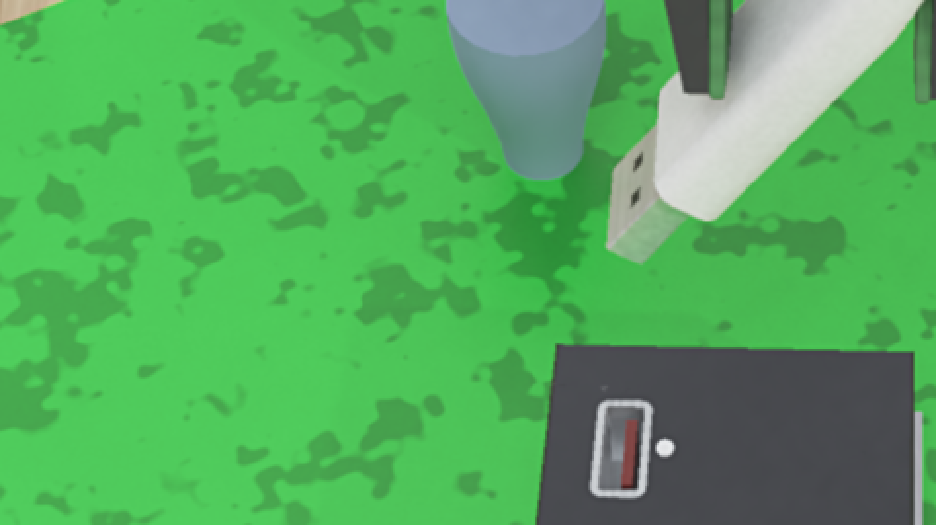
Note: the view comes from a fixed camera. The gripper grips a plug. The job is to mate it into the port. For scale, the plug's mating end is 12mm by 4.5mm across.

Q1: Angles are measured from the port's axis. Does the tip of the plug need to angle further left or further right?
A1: Further right
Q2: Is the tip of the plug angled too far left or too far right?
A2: Too far left
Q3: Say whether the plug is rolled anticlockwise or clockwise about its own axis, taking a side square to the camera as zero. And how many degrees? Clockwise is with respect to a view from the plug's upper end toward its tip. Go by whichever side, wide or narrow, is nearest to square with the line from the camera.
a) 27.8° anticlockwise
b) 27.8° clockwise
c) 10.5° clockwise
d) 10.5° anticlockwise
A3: a
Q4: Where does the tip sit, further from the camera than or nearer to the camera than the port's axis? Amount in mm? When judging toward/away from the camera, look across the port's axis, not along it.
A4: 0.5 mm nearer
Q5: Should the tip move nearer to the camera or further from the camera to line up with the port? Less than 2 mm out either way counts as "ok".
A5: ok
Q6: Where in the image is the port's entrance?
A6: (621, 448)
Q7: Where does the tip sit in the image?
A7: (626, 217)
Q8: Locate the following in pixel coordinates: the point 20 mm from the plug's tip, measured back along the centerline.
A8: (728, 111)
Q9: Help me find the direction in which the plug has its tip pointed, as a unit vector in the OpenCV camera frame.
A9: [-0.60, 0.55, 0.58]
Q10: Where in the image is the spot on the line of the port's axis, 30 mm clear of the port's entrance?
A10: (607, 300)
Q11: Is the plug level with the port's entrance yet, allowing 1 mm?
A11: No
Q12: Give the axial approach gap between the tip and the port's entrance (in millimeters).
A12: 45.2
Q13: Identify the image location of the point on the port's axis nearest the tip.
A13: (598, 216)
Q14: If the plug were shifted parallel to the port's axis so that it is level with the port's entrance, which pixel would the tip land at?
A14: (646, 449)
